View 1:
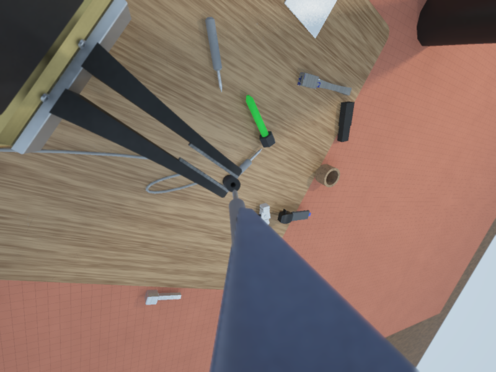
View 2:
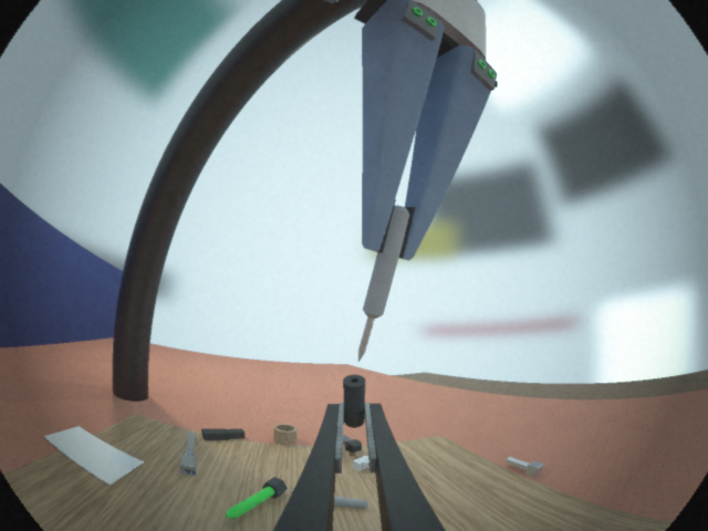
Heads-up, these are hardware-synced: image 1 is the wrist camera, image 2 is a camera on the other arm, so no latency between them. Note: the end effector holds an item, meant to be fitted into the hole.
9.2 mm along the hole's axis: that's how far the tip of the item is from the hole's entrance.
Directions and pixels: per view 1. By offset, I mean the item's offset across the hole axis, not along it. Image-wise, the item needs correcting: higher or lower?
Higher

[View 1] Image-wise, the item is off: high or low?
Low

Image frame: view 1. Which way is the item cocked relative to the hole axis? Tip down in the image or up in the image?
up

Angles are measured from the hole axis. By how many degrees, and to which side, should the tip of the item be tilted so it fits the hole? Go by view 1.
4° to the left

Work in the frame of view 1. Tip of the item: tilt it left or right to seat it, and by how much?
Left by 4°

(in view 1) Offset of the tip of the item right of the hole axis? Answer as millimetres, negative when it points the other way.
-0.3
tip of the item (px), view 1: (234, 189)
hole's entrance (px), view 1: (233, 184)
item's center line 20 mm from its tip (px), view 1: (236, 203)
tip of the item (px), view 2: (358, 361)
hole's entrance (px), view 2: (354, 380)
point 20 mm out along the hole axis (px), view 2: (354, 340)
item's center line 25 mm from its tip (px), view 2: (374, 307)
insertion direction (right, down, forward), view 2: [0.00, 0.99, 0.14]
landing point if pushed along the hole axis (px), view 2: (358, 379)
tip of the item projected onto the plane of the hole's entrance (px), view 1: (232, 187)

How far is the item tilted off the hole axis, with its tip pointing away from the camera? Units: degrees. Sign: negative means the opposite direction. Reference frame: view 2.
-6

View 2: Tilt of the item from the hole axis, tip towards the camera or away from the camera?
towards
